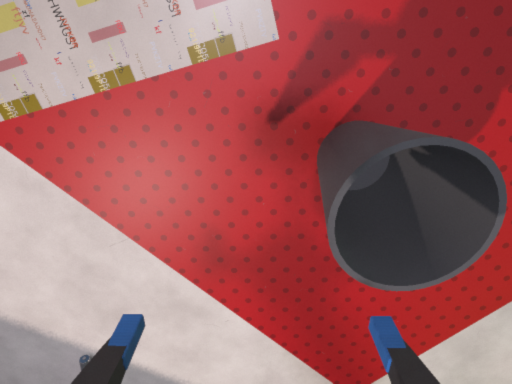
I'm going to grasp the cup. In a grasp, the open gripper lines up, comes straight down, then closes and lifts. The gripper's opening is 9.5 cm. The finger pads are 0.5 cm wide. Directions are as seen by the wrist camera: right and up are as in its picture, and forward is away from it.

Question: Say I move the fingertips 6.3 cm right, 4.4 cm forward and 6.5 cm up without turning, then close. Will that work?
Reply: No.
